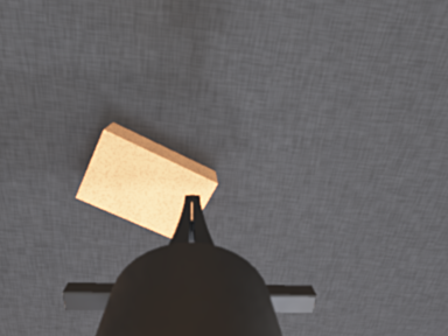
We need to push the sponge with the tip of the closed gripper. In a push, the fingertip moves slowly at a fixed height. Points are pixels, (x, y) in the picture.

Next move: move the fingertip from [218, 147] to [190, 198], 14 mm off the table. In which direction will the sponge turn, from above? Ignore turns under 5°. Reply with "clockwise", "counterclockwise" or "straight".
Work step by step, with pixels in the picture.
In the picture, it goes mostly down.
The center of mass is at [148, 183].
The push's line passes right of the center of mass.
Pushing down, right of the center of mass, turns it clockwise.
Answer: clockwise
